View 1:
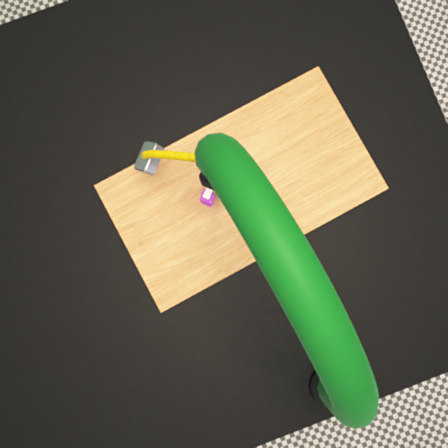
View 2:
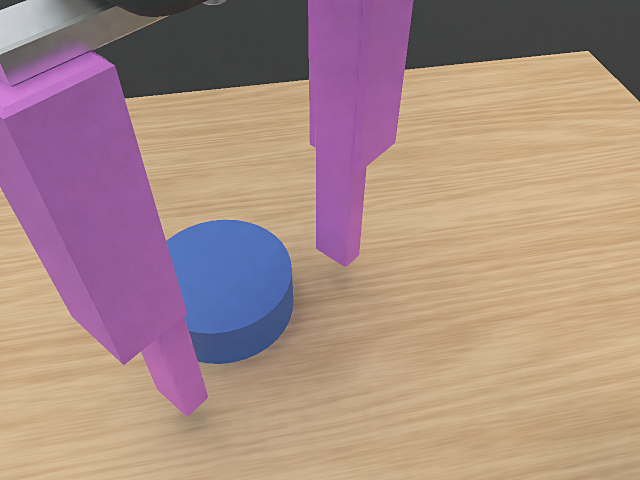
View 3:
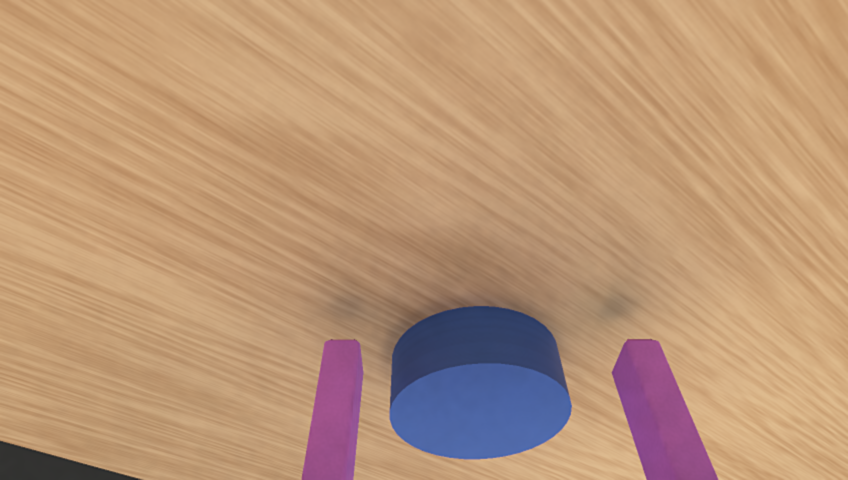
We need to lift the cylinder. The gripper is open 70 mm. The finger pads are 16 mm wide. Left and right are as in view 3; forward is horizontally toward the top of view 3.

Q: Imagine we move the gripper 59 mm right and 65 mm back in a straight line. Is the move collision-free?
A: No
